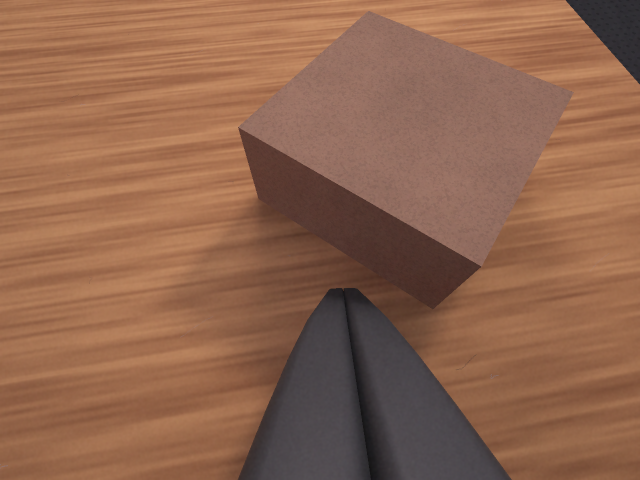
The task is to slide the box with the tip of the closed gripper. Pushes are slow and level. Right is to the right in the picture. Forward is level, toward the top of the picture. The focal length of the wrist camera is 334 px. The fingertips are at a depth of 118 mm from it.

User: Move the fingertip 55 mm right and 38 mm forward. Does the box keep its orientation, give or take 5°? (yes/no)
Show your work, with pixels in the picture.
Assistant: The push goes from (342, 296) to (475, 206).
In the picture, it goes mostly right.
The center of mass is at (398, 151). Projected to the push's height, it's at (395, 161).
The push's line passes below the center of mass.
Pushing right, below the center of mass, turns it counterclockwise.
Answer: no

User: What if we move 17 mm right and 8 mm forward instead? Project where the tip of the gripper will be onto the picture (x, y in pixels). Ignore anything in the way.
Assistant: (387, 275)

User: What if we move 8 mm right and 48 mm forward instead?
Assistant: (358, 186)
